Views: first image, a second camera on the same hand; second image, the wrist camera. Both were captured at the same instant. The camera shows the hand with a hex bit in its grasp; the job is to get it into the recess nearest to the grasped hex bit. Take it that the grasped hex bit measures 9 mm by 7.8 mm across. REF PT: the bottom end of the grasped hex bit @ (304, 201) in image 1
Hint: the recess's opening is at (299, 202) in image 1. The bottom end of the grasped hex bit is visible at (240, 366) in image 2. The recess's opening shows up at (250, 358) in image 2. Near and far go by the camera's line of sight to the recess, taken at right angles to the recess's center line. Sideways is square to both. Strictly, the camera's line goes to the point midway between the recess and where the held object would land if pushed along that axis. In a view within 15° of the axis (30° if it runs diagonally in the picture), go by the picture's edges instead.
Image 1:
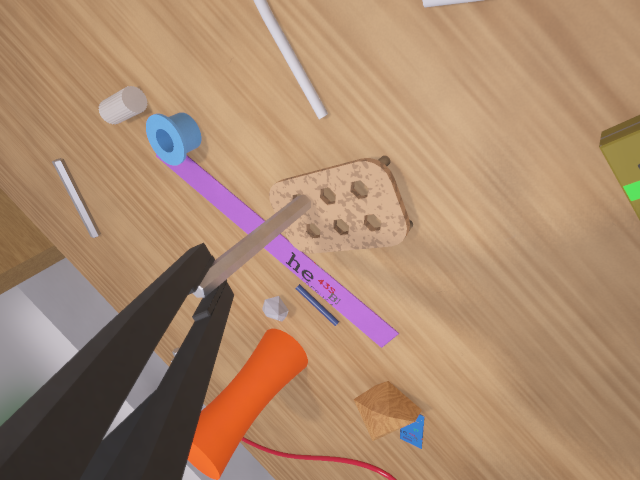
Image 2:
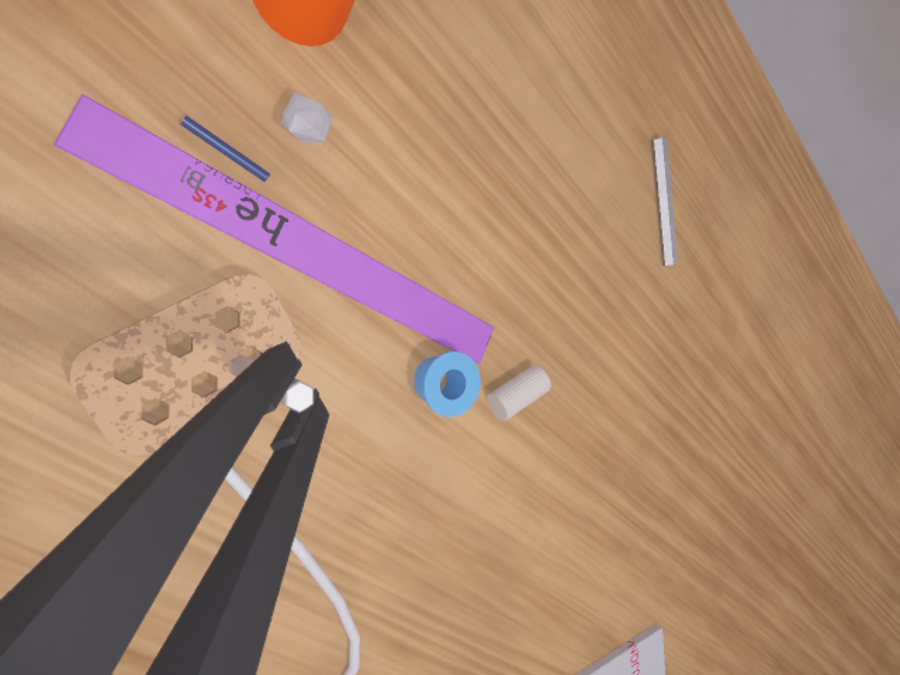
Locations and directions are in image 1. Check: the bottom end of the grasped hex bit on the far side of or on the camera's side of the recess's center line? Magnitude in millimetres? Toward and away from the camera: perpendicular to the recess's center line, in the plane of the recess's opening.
4.6 mm to the camera's side
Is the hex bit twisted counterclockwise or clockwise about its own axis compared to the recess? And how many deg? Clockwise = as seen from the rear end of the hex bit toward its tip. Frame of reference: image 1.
2° counterclockwise
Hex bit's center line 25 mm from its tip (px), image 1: (275, 225)
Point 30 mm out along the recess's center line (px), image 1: (263, 231)
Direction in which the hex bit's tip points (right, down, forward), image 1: [0.52, -0.51, 0.68]
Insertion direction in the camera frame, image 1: [0.52, -0.51, 0.68]
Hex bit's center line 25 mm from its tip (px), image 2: (255, 374)
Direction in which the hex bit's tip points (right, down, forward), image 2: [-0.52, -0.07, 0.85]
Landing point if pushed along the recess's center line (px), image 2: (239, 365)
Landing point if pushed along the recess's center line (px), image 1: (306, 200)
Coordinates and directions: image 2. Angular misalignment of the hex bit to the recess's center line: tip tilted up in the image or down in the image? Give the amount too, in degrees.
0°
